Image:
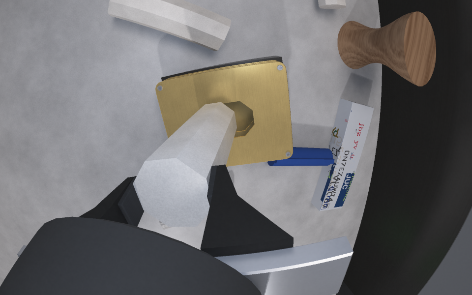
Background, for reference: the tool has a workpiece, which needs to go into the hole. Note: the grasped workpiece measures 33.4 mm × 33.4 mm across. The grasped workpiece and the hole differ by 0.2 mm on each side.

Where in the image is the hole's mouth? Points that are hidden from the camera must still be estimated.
(234, 120)
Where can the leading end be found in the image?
(216, 122)
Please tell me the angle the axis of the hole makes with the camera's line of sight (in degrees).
17.8°
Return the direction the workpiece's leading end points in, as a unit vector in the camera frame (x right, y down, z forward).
[0.10, -0.38, 0.92]
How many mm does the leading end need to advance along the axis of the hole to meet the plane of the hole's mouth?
Unclear from this far: probably 7 to 28 mm. A closer look would settle it.
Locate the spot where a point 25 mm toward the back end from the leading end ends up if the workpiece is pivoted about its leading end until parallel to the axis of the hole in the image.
(212, 132)
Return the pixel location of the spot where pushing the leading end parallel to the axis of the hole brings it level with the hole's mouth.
(217, 117)
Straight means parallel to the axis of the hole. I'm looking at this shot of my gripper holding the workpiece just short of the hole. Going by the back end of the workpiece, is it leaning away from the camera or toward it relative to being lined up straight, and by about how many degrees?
Toward the camera, 1.8°
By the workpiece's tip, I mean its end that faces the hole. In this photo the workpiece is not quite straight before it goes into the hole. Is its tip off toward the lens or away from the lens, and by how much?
Away from the lens, 1.8°
